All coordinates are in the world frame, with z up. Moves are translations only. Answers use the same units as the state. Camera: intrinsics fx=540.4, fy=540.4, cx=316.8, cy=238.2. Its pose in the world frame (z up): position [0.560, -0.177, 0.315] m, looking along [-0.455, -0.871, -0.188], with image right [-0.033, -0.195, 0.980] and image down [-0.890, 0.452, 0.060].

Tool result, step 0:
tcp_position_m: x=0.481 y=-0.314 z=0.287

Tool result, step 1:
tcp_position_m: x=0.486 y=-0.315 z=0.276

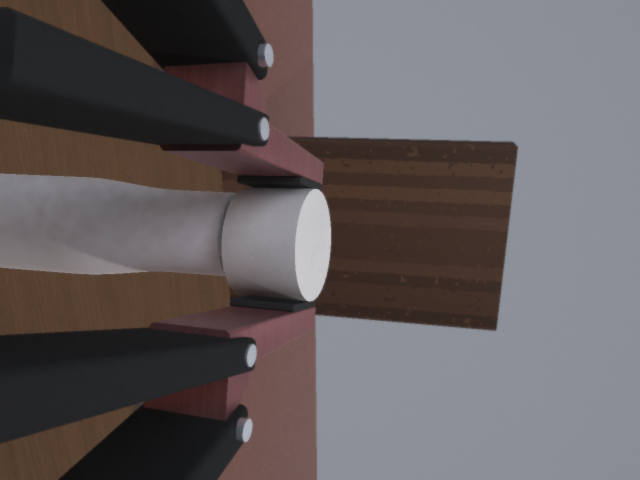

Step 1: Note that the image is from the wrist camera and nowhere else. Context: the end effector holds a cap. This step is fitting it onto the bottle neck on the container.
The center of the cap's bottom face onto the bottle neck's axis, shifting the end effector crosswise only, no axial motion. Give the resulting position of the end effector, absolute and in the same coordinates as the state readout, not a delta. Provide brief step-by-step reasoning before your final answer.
Now at x=0.486 y=-0.315 z=0.276
Move by x=0.000 y=-0.004 z=0.000
x: 0.486 + 0.000 = 0.486
y: -0.315 - 0.004 = -0.319
z: 0.276 + 0.000 = 0.276
Final answer: x=0.486 y=-0.319 z=0.276

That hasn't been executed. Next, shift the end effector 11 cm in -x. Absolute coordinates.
x=0.376 y=-0.315 z=0.276

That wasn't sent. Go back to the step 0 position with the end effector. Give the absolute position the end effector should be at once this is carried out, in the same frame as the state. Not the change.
x=0.481 y=-0.314 z=0.287
